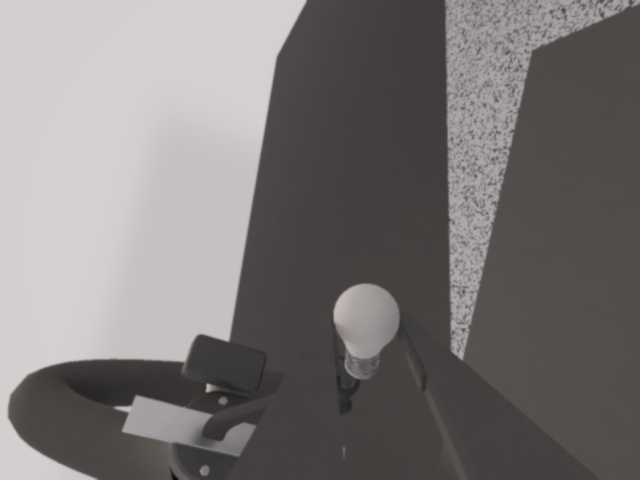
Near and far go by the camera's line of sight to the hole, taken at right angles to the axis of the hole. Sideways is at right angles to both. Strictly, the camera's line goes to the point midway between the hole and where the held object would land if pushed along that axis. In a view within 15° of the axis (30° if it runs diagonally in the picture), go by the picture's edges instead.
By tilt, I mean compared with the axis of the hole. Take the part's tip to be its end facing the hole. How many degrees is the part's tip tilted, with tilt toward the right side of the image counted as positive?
20°

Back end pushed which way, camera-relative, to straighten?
Away from the camera.

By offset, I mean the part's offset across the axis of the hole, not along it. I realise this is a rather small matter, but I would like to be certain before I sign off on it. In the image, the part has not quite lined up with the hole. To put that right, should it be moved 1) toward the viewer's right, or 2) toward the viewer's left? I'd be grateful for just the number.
2
